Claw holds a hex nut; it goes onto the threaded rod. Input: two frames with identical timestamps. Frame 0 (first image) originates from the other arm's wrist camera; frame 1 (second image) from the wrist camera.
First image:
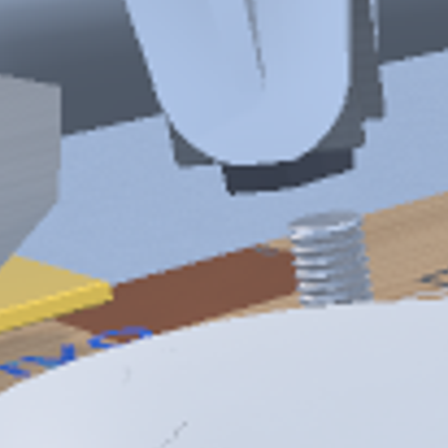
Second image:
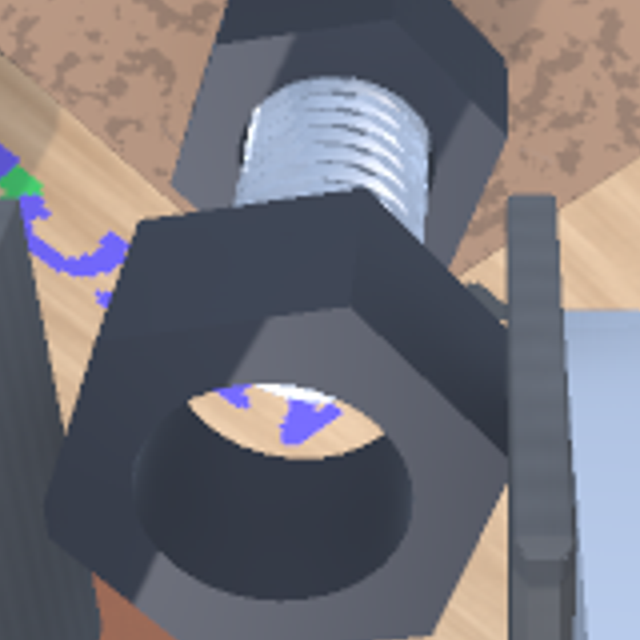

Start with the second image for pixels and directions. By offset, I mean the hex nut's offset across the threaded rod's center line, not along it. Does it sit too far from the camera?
No.
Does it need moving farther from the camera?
Yes.
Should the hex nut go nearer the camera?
No
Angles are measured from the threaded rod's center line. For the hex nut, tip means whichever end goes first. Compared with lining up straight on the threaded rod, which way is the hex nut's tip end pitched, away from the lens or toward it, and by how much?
Away from the lens, 4°
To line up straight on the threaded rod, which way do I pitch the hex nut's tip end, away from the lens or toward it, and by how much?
Toward the lens, 4°
